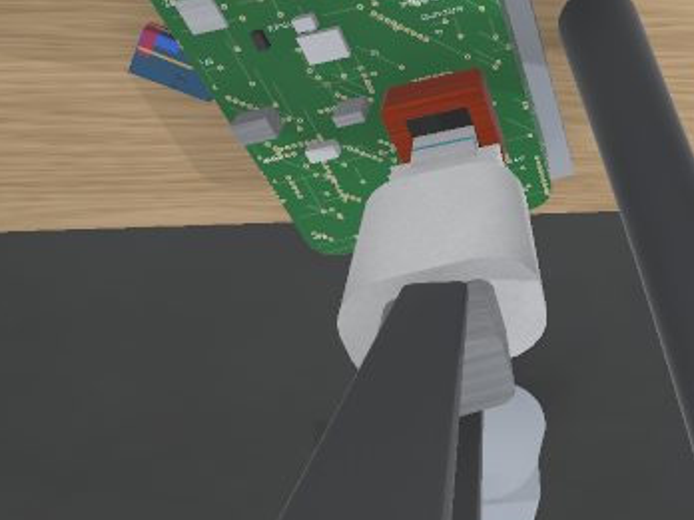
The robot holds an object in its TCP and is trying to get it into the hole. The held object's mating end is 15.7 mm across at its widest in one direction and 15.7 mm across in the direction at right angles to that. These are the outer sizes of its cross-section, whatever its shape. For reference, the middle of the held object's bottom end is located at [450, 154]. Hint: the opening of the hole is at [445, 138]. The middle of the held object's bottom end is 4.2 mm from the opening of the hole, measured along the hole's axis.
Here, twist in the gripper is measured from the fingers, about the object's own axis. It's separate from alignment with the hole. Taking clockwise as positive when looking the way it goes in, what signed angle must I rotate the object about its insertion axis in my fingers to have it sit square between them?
5°
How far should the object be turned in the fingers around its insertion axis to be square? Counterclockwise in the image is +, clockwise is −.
-5°
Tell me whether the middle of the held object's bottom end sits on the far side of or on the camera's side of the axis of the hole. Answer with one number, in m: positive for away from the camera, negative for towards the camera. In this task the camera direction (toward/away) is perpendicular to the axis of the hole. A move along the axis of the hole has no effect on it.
0.0022
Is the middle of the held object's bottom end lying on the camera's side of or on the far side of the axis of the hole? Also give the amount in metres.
Far side, 0.0022 m
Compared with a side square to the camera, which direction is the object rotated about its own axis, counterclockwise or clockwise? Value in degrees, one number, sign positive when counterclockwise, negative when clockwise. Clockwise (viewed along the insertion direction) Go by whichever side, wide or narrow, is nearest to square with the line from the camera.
14
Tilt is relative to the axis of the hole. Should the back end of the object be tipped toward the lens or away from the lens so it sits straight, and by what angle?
Away from the lens, 5°
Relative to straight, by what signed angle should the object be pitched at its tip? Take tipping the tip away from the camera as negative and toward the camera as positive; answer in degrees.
+5°
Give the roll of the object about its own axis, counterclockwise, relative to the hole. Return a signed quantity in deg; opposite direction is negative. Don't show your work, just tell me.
-4
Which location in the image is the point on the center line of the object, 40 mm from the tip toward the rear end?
[448, 255]
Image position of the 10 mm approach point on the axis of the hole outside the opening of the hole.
[442, 160]
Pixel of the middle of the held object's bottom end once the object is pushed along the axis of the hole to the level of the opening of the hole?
[451, 145]
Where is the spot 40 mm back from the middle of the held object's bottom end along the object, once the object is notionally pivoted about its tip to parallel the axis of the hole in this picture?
[440, 267]
